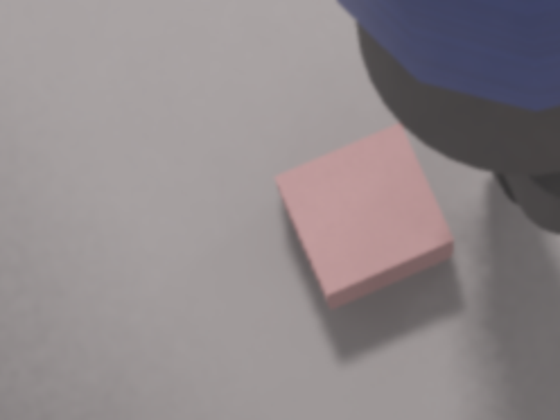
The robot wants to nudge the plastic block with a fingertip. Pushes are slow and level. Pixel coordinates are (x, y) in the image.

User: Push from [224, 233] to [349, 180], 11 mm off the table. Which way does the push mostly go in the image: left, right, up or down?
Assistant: right

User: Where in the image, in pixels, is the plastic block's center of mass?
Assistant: [365, 217]

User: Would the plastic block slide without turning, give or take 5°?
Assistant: No.
